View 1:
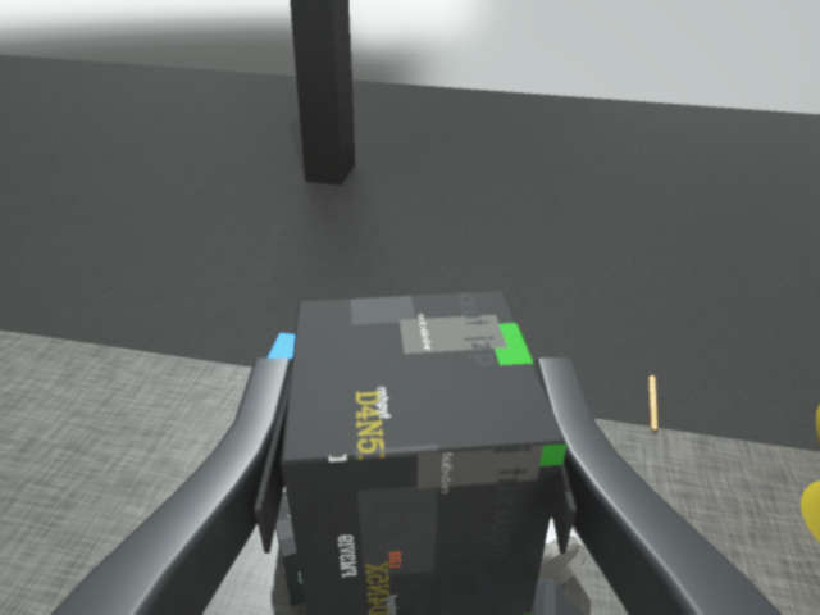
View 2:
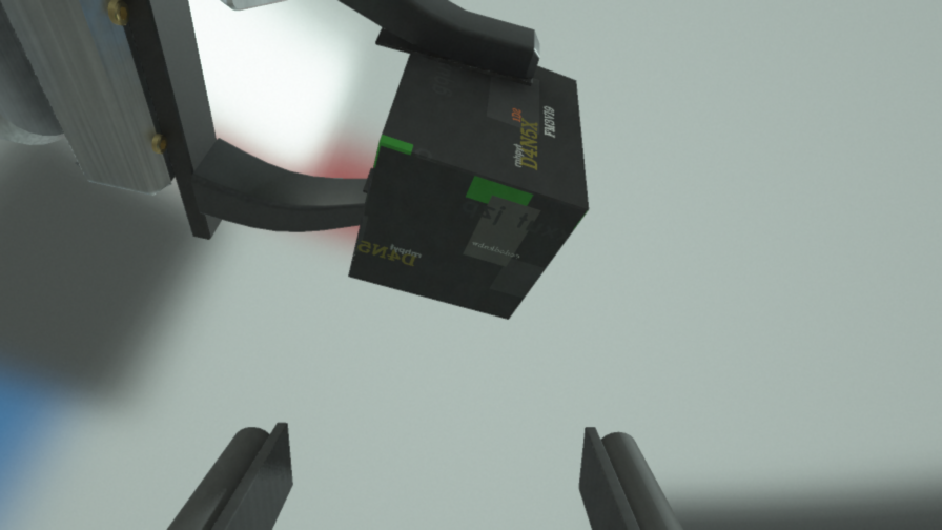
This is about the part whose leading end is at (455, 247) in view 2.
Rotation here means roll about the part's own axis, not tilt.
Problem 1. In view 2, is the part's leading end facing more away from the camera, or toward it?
Toward
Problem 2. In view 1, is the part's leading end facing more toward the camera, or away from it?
Away
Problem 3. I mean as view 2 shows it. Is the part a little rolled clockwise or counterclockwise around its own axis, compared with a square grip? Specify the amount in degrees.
Clockwise, 5°
